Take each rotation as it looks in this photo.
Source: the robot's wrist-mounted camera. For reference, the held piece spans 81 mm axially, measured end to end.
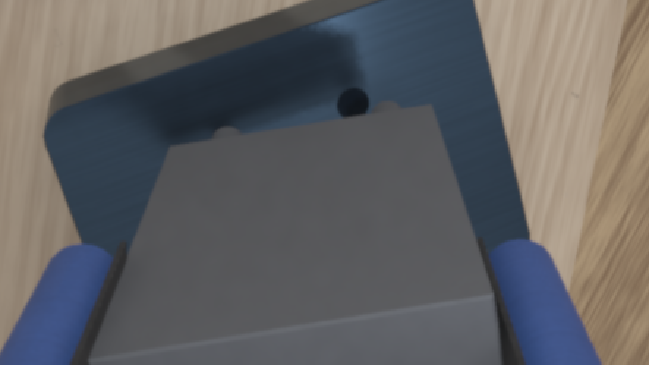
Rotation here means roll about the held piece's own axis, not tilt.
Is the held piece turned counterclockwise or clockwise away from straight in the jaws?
counterclockwise
